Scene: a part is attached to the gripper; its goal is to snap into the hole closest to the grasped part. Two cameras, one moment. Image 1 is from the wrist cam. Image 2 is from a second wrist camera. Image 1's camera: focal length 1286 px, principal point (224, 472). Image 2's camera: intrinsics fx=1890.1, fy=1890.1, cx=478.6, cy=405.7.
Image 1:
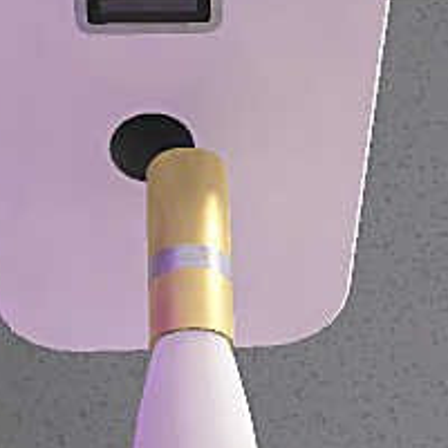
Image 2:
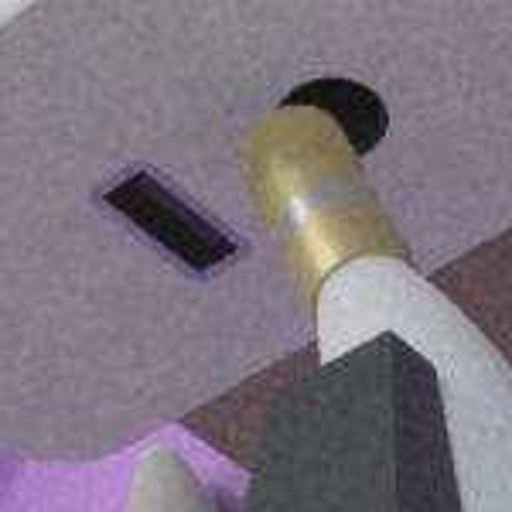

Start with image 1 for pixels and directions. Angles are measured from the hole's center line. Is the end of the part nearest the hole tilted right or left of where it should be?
right
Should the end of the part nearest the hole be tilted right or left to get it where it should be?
left
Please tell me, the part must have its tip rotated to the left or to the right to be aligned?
To the left.
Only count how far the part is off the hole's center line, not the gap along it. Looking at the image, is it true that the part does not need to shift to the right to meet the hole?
Yes
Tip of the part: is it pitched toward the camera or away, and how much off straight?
Toward, 18°
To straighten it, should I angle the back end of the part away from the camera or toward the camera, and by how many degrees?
Toward the camera, 18 degrees
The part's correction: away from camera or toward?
Away from the camera.
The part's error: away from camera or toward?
Toward the camera.
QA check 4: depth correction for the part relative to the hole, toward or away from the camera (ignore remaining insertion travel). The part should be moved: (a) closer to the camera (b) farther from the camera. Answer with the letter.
b
